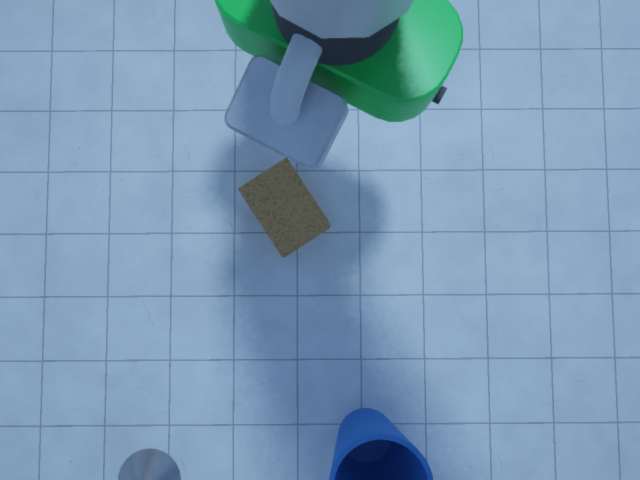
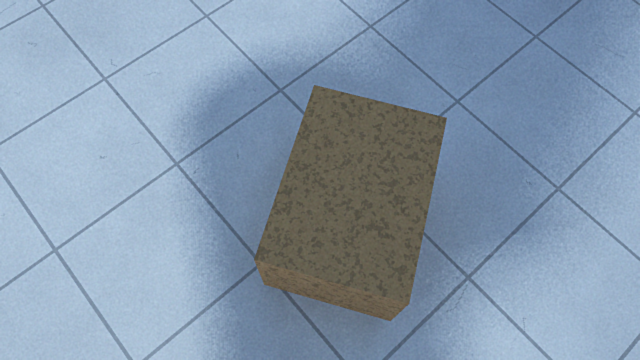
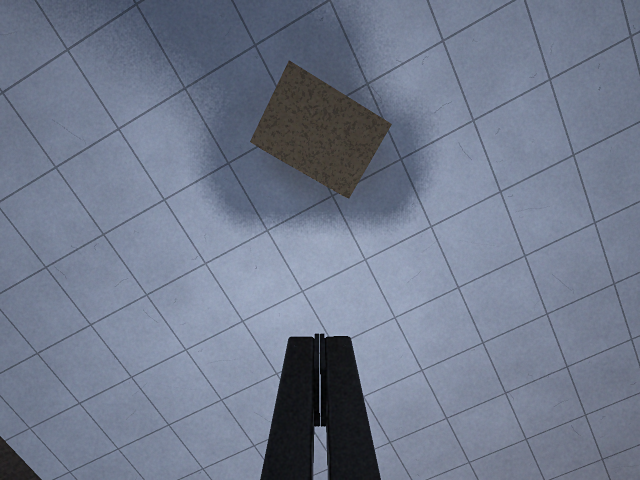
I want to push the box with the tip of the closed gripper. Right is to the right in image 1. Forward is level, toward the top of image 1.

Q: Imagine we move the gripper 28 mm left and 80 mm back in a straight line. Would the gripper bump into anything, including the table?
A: No.
